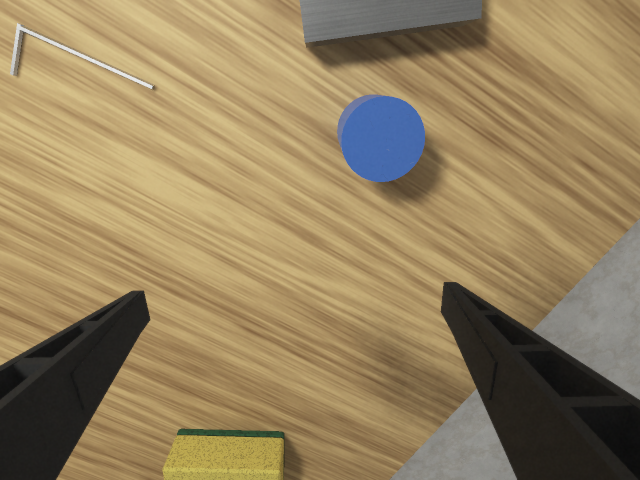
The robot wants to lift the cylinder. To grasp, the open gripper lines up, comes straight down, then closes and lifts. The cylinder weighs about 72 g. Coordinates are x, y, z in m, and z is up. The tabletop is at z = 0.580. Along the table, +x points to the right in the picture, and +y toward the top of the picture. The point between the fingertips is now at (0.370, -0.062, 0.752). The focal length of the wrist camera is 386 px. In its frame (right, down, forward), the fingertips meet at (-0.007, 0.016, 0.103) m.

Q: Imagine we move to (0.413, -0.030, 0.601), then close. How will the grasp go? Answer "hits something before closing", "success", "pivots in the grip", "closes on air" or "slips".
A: success

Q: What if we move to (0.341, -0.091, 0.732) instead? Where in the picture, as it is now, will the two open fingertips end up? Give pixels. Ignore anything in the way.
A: (101, 347) and (330, 341)

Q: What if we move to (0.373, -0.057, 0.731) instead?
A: (179, 254) and (431, 247)
